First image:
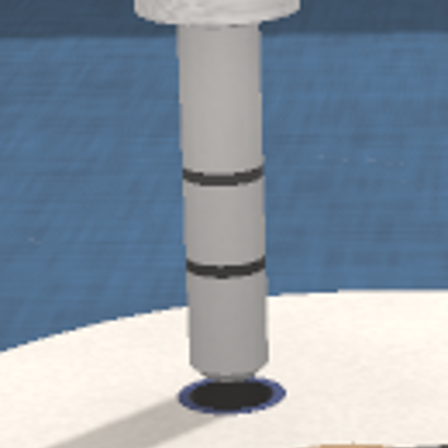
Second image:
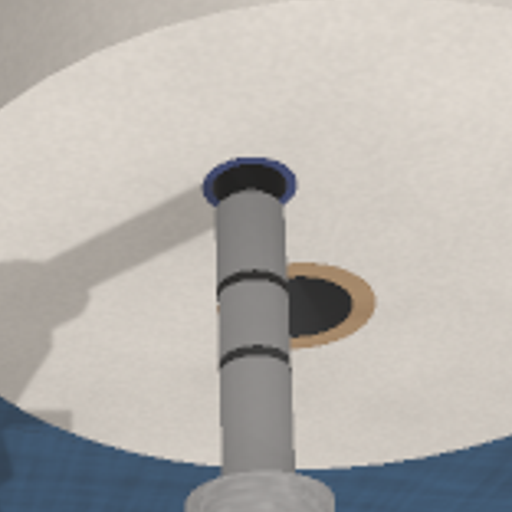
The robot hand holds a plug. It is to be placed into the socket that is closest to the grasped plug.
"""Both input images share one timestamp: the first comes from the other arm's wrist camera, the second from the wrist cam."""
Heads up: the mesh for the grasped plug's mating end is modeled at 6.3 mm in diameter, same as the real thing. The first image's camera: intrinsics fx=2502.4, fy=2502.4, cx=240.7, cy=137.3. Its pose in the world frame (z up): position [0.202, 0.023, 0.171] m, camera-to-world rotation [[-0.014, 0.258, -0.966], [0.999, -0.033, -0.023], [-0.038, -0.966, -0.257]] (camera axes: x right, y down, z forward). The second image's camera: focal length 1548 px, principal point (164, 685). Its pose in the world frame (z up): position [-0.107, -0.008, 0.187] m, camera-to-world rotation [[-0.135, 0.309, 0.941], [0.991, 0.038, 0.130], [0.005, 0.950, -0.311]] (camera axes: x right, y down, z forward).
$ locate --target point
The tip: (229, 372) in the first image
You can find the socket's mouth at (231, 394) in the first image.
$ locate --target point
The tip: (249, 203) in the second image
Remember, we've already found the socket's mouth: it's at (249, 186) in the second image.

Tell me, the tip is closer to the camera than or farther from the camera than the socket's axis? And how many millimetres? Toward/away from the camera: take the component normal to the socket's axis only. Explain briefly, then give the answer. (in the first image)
The first image: tip at (229, 372), socket at (231, 394)
The second image: tip at (249, 203), socket at (249, 186)
Let g be the gap along the axis, d the offset away from the first image's camera, and s the offset to the right in the first image
s ≈ -0.1 mm
In the first image it looks 1.8 mm out along the axis: 0.94 g + 0.35 d = 1.8
In the second image it looks 1.5 mm out along the axis: 0.81 g - 0.58 d + 0.1 s = 1.5
Solving: g = 1.9 mm, d = 0.0 mm
Answer: 0.0 mm
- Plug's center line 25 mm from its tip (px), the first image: (219, 70)
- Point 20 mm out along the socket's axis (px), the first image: (221, 155)
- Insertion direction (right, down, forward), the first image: [0.04, 0.97, 0.26]
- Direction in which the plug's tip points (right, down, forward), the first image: [0.03, 0.96, 0.26]
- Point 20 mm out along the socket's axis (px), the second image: (254, 379)
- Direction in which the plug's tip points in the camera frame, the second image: [-0.01, -0.95, 0.30]
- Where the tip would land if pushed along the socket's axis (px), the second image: (248, 186)
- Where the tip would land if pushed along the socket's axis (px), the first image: (230, 394)

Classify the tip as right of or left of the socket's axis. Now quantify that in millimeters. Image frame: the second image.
Left, 0.1 mm
